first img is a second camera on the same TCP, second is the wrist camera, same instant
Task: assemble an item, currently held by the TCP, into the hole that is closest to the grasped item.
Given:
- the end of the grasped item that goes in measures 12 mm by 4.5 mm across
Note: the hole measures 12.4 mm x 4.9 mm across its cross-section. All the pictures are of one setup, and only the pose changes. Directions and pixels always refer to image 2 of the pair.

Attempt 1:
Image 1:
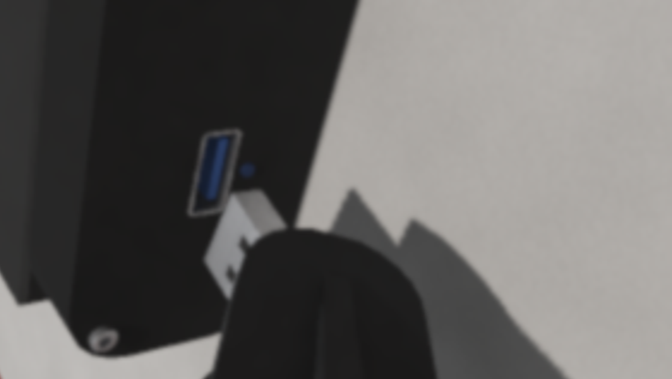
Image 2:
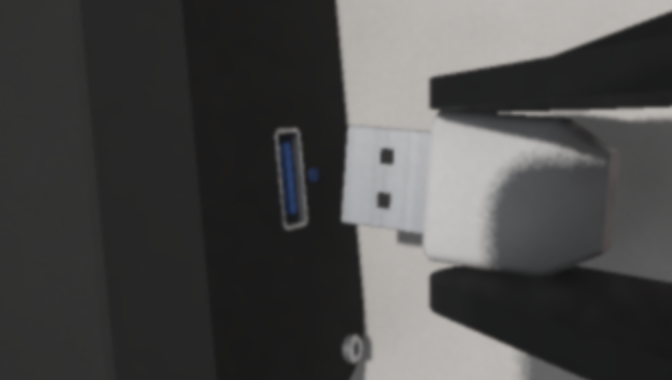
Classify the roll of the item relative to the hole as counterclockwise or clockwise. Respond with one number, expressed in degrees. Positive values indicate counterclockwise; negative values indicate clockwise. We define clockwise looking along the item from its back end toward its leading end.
-2

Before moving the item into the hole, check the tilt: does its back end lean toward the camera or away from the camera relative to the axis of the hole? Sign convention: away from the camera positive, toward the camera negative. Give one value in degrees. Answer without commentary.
1

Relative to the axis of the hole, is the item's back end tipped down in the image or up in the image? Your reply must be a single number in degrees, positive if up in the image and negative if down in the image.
-9

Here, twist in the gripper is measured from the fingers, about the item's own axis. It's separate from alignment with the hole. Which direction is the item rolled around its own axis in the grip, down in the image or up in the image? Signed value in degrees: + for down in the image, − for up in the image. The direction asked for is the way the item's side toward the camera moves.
0

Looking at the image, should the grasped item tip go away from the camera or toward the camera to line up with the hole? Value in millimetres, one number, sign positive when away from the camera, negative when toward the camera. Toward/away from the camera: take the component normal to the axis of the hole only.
3.9

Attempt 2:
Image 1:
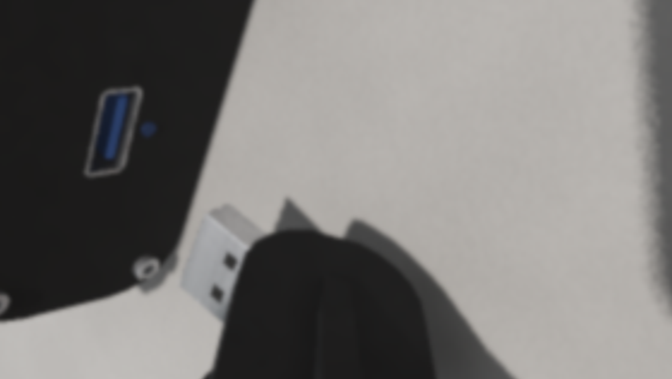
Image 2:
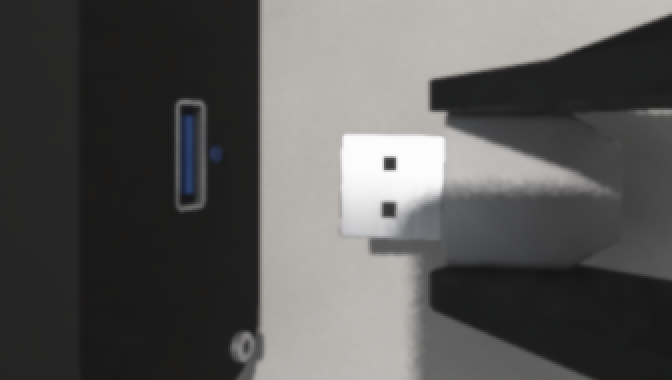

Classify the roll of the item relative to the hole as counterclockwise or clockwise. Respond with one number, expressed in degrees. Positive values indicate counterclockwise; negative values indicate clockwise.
-3

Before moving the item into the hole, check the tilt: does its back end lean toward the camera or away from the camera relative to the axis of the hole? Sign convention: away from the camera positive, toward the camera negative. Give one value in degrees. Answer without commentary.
14

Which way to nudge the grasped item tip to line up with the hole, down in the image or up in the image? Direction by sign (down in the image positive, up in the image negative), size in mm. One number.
-3.3

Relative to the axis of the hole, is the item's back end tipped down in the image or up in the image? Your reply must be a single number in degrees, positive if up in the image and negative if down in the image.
-1

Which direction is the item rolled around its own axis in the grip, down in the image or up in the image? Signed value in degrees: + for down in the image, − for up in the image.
-2

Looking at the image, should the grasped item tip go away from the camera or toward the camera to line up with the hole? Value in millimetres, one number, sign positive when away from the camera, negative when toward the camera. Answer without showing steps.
-2.7

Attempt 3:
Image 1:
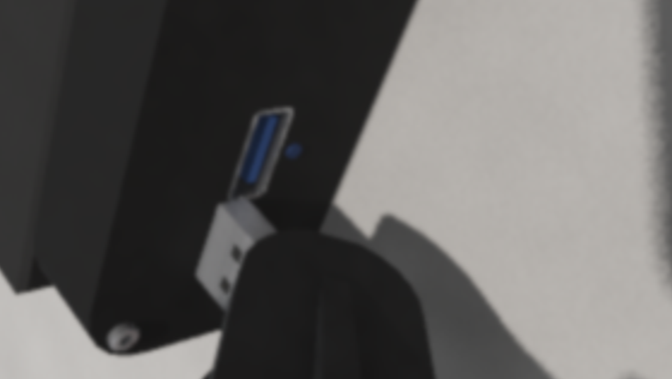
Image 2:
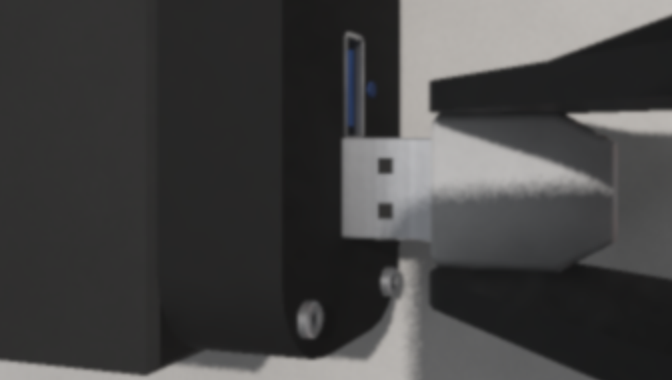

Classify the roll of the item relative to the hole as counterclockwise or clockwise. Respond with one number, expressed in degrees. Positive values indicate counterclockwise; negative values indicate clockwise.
0

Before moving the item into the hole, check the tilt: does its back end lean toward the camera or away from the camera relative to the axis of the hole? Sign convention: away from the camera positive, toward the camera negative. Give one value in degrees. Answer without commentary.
0

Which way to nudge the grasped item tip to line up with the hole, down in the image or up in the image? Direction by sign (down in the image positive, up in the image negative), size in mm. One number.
-12.3

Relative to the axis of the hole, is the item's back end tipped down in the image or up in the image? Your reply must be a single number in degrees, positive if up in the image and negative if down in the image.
0

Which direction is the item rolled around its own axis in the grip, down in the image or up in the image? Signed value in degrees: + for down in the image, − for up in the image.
0

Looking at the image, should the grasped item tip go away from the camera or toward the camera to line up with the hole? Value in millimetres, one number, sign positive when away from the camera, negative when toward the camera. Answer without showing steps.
2.2

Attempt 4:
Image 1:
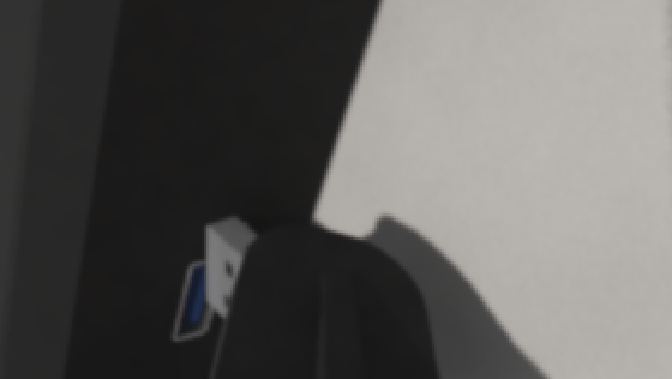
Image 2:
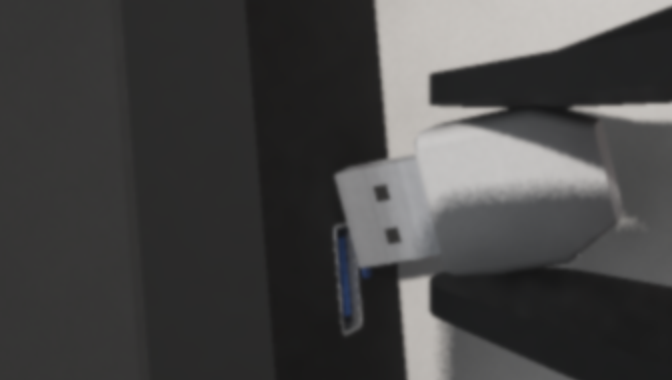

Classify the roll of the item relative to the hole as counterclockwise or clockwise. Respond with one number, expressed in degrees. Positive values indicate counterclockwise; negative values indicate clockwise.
9

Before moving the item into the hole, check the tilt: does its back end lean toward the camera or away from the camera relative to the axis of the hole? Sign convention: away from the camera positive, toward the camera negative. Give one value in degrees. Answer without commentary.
-4

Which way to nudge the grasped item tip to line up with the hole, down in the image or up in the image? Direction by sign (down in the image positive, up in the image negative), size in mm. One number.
7.3

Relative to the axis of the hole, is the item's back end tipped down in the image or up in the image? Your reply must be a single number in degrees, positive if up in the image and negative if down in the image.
6

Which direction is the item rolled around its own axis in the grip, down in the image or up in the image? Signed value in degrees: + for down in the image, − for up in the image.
10

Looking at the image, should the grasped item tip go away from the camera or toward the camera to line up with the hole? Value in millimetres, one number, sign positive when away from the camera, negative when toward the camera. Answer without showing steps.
-0.4

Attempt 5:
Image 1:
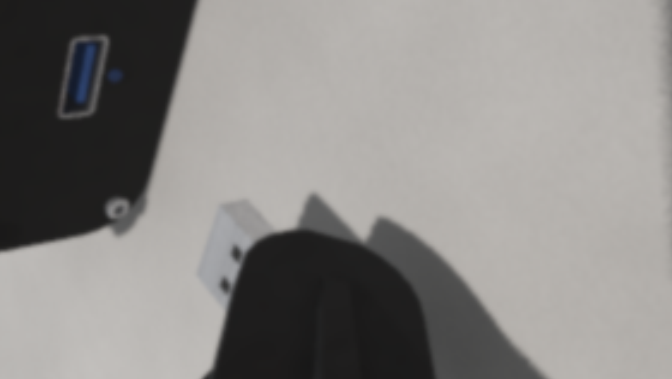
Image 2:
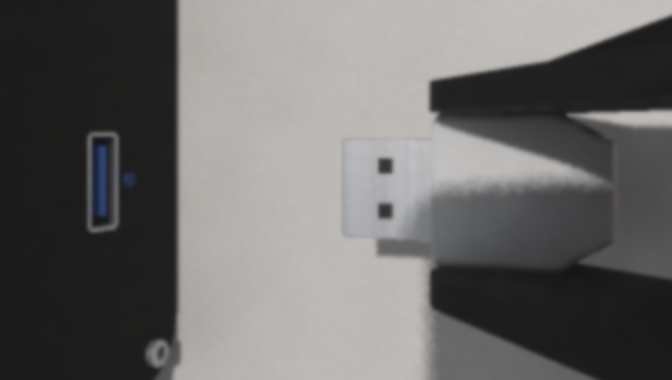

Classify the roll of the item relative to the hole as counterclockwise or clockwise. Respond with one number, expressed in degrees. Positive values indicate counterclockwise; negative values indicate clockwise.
0

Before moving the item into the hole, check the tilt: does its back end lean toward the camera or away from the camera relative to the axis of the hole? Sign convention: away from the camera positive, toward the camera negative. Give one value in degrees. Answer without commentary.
0

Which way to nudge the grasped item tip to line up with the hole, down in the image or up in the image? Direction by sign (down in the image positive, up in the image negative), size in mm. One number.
0.0

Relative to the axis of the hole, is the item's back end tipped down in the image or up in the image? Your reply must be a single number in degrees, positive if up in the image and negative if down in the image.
0

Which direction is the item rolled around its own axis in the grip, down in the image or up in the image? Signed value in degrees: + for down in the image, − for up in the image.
0

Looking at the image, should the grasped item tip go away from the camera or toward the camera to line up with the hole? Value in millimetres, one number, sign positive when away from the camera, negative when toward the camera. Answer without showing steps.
0.0
